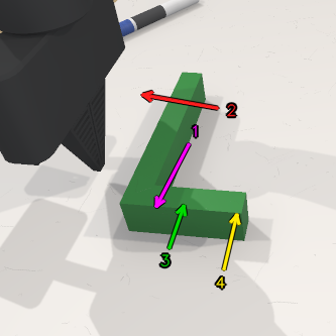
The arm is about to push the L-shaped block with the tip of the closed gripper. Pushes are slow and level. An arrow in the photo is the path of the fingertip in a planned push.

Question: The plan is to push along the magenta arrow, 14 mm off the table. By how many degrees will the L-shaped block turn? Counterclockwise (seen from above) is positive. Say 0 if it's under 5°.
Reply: 0
